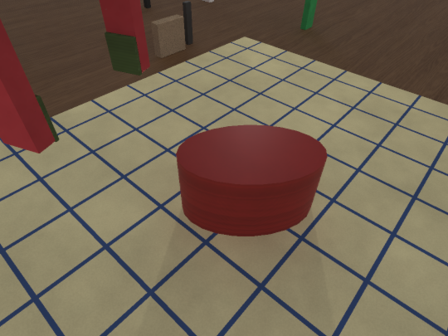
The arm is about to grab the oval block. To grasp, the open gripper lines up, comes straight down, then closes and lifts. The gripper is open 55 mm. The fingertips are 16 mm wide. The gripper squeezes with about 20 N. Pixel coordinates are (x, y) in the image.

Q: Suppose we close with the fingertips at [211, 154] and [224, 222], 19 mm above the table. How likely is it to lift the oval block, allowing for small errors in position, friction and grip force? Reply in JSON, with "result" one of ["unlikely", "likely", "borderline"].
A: {"result": "likely"}
